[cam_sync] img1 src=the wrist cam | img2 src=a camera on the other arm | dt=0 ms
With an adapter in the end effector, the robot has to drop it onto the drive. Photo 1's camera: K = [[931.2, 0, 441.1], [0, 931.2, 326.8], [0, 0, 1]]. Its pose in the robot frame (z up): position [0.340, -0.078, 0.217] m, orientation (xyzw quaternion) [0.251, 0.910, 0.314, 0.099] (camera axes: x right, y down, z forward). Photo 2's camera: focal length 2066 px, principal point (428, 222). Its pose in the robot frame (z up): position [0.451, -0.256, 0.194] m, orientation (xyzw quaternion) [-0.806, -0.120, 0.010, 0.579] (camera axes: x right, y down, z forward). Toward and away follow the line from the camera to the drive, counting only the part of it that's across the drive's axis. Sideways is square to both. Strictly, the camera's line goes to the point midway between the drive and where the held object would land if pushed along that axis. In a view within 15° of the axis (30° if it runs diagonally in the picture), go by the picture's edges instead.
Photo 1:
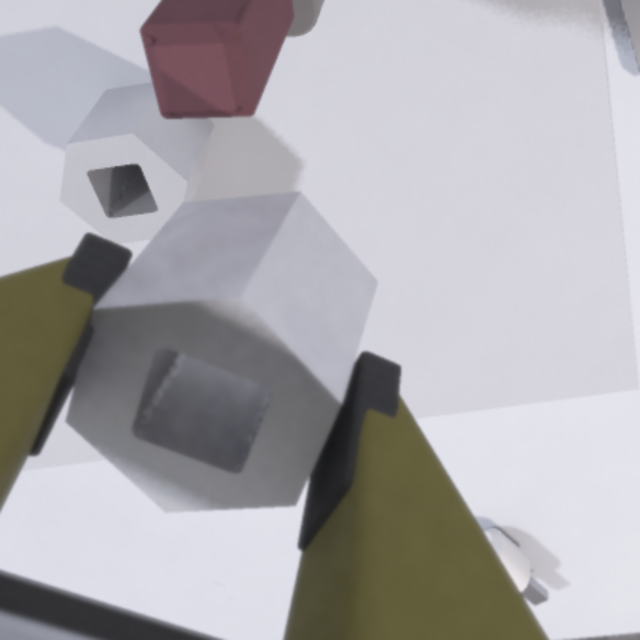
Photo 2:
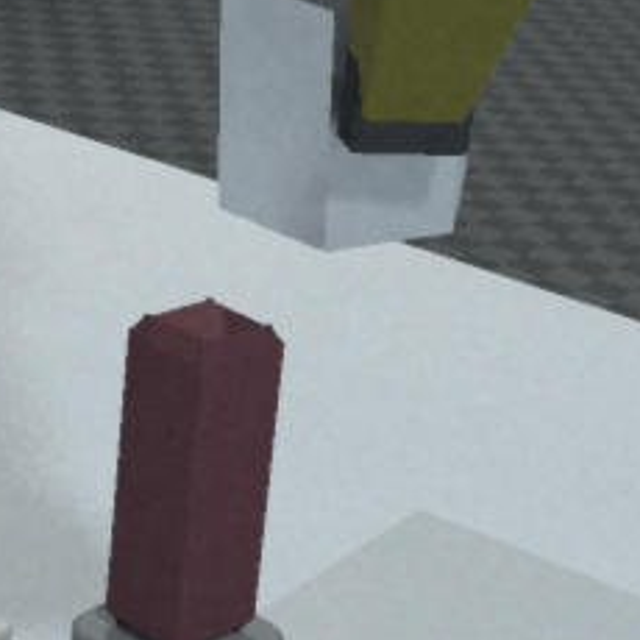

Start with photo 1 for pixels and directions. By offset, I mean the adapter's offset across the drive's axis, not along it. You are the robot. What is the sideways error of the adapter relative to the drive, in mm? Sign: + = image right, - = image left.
+18.0 mm

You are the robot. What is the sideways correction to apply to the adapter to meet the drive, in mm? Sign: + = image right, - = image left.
-18.0 mm

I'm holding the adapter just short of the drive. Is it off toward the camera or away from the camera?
It's off away from the camera.

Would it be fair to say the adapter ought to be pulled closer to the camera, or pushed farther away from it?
pulled

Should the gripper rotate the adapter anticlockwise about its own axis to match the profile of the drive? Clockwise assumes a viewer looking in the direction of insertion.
Yes

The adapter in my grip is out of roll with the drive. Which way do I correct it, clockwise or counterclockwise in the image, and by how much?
Counterclockwise, by 25°.

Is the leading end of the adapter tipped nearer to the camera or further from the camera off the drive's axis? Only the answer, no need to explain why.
Further

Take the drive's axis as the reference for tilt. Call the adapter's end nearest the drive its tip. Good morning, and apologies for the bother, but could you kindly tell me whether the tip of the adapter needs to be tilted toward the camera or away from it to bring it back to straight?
Toward

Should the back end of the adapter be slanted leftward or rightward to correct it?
It should be slanted rightward.

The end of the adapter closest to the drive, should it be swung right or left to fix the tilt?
It should be swung left.

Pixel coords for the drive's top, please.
(195, 78)

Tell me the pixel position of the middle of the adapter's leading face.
(265, 289)

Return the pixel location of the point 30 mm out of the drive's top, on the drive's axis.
(126, 201)

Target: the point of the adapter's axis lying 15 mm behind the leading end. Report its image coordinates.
(235, 346)

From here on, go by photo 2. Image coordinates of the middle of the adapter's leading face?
(344, 191)

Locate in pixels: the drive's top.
(208, 319)

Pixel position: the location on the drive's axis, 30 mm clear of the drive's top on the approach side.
(234, 55)

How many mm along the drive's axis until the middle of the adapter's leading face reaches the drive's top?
8.4 mm

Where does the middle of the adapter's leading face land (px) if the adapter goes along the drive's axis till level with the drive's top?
(337, 256)

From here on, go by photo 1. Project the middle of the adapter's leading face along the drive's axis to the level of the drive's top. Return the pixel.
(275, 255)

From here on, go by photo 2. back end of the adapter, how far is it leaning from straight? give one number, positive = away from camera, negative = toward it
-8°

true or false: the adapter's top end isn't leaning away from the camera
true
